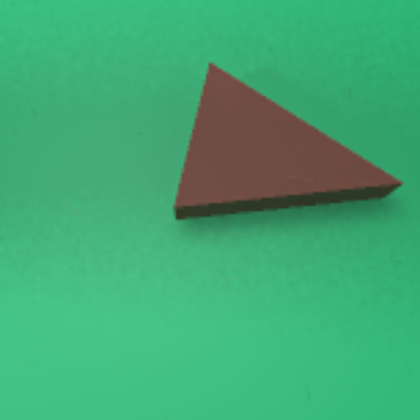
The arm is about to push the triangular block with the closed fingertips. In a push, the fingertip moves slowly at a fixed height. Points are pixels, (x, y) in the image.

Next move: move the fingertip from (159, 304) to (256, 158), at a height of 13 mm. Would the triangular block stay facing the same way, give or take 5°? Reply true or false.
false
